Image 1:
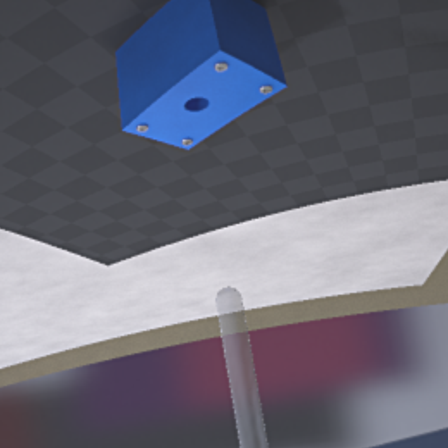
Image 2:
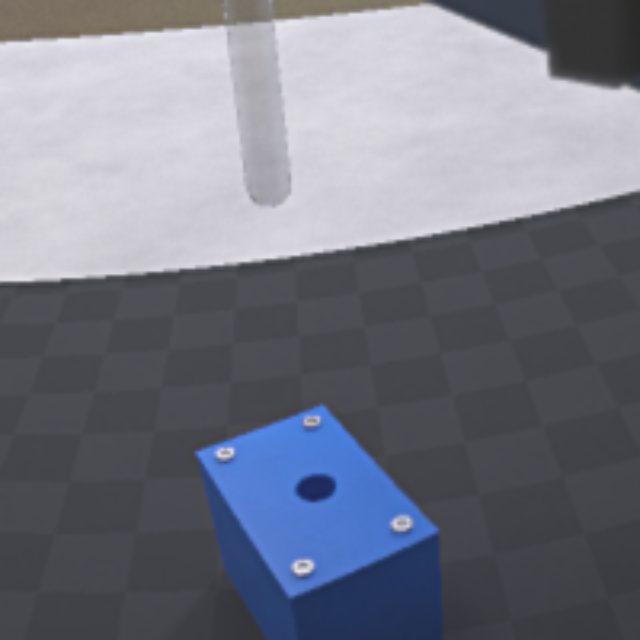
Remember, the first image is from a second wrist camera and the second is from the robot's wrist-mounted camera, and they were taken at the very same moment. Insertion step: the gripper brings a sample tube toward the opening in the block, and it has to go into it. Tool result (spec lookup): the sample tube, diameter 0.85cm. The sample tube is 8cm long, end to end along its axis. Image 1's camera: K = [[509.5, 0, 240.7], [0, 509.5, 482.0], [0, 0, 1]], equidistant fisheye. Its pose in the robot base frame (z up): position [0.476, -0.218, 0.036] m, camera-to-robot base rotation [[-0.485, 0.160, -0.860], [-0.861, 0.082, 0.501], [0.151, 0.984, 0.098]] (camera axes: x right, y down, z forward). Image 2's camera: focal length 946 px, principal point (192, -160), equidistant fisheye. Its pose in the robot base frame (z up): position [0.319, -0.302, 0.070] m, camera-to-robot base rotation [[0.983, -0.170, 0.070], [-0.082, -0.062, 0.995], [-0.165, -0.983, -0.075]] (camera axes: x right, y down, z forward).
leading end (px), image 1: (226, 288)
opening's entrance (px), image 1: (196, 104)
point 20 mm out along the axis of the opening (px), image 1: (203, 146)
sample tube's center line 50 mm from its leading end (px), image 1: (252, 439)
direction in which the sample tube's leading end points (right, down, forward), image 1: [-0.17, -0.98, -0.05]
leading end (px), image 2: (270, 203)
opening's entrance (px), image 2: (316, 487)
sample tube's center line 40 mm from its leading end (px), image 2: (247, 3)
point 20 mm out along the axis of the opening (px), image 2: (306, 424)
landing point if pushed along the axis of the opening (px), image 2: (315, 487)
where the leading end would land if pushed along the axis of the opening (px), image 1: (196, 104)

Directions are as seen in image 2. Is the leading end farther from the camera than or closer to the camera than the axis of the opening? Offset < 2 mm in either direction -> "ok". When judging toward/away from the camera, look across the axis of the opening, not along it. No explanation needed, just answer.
ok

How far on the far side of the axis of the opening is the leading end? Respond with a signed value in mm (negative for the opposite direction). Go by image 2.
0.0

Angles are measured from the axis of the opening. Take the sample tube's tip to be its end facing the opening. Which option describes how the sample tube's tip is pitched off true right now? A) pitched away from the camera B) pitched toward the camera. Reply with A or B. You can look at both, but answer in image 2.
A

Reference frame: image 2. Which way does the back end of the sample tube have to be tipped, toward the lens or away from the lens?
Away from the lens

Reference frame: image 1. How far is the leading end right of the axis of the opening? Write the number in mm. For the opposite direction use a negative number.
0.0
